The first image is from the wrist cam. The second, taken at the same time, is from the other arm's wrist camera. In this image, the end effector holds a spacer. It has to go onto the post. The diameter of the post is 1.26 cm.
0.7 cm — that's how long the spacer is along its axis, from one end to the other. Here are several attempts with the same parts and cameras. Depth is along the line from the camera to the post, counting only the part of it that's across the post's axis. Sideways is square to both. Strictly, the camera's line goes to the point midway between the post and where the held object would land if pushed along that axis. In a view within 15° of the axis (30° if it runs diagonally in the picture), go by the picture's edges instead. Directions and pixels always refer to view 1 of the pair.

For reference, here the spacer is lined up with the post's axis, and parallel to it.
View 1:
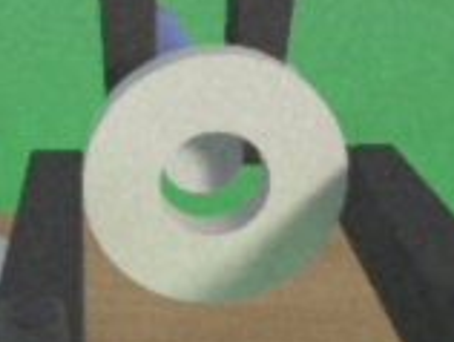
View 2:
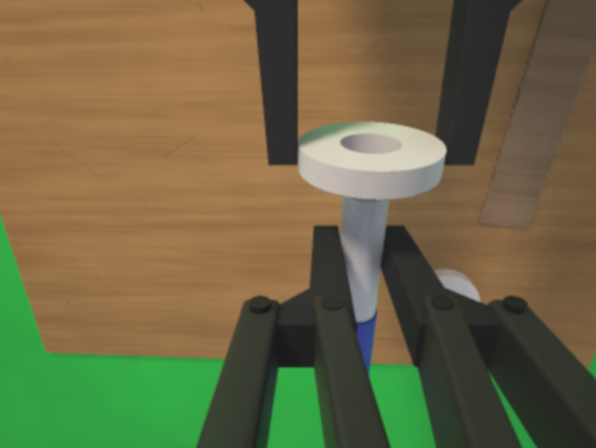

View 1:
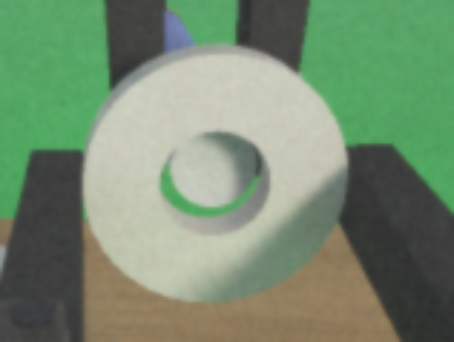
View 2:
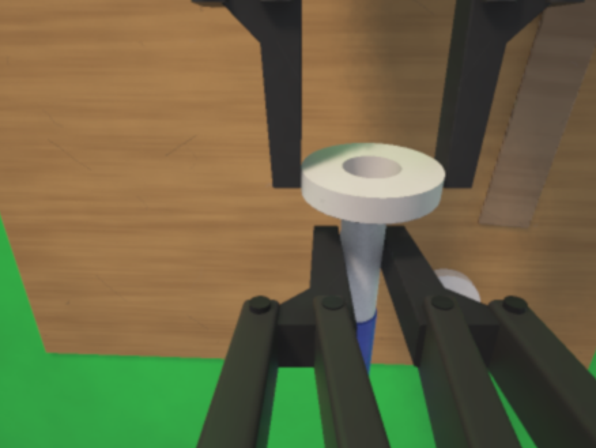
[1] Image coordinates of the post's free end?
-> (213, 166)
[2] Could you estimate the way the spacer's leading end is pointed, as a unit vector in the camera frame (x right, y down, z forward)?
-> [0.01, -0.35, 0.94]

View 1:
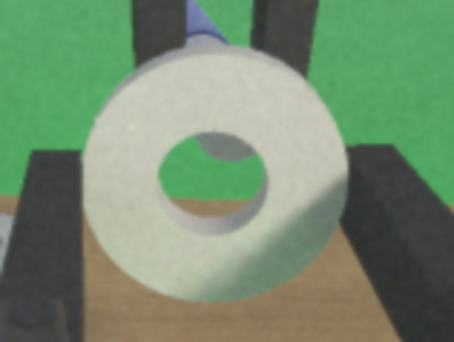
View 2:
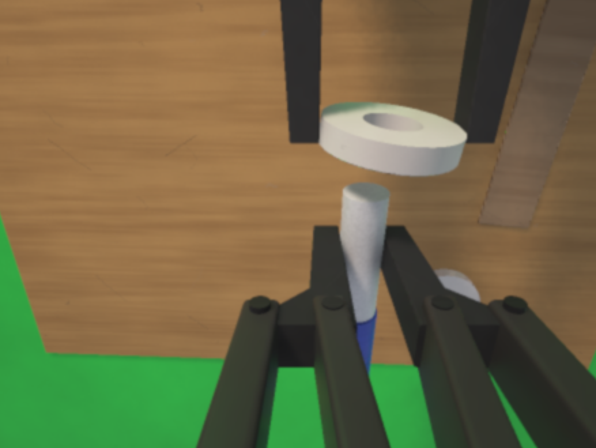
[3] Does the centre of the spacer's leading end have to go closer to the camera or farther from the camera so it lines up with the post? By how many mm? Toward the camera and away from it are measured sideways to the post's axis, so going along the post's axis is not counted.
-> Closer, 0.9 mm
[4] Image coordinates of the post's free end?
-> (233, 123)
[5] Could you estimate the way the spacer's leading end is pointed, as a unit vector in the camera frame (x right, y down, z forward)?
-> [0.12, -0.35, 0.93]
